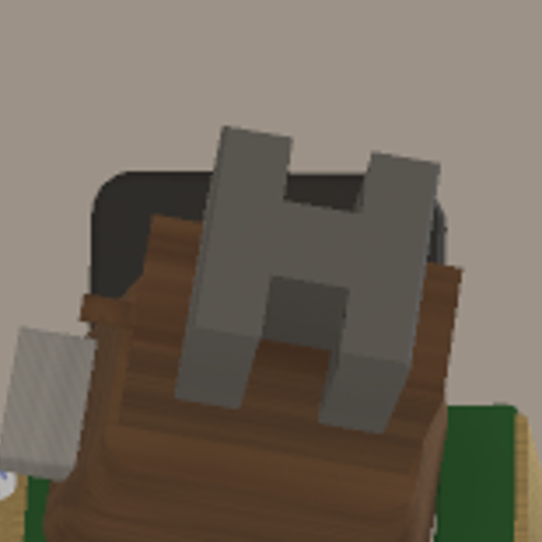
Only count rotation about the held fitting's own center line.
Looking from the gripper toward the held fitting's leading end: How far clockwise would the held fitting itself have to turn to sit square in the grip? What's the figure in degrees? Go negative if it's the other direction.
7
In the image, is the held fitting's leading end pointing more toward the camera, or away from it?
Toward
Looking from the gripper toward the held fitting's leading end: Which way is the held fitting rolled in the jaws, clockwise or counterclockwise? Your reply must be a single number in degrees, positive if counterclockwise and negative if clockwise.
7
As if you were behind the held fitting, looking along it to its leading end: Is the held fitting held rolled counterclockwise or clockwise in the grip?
Counterclockwise
